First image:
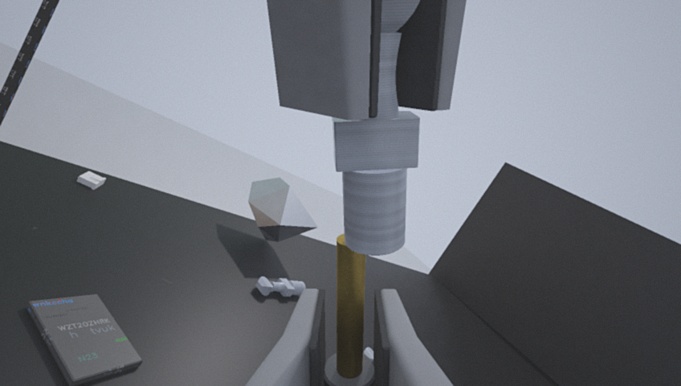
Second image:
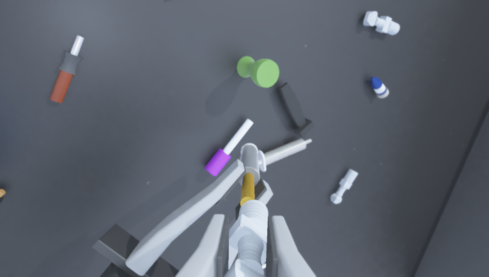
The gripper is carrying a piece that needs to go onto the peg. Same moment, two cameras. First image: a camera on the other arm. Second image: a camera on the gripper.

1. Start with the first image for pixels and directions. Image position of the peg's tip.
(351, 239)
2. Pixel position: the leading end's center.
(374, 240)
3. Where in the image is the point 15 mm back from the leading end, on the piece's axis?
(374, 178)
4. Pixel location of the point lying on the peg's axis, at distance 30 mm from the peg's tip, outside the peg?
(353, 108)
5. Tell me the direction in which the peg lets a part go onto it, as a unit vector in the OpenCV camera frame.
[-0.01, 0.94, 0.33]
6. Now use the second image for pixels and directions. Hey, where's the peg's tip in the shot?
(247, 203)
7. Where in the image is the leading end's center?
(253, 212)
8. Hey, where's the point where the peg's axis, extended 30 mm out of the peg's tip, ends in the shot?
(246, 236)
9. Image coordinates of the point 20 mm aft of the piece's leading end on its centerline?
(251, 234)
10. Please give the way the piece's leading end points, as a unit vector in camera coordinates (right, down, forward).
[0.06, -0.18, 0.98]
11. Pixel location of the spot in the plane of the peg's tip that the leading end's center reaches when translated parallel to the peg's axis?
(253, 212)
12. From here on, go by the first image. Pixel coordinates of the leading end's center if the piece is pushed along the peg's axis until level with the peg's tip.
(374, 242)
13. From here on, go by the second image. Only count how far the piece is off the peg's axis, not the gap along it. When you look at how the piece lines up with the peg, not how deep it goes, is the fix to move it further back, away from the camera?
No
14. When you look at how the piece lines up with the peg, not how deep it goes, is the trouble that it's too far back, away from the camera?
Yes
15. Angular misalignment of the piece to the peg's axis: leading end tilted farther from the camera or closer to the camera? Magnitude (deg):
0 degrees
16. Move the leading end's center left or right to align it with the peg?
Left
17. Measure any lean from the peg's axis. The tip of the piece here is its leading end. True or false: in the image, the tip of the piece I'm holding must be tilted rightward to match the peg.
False
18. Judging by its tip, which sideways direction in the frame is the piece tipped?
Right
